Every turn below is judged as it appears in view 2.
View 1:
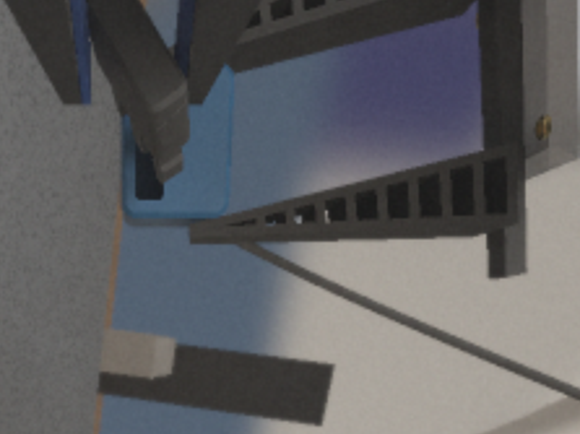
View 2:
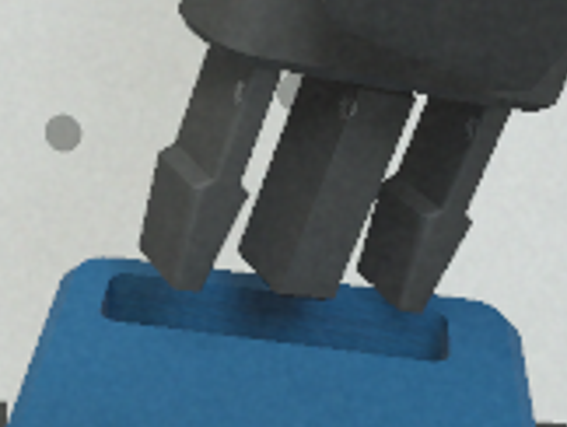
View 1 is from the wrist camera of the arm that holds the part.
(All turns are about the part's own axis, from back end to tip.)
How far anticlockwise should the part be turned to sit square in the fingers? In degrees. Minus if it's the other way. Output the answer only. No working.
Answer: -30.9

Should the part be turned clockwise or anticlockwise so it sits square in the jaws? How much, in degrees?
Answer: 30.9° clockwise
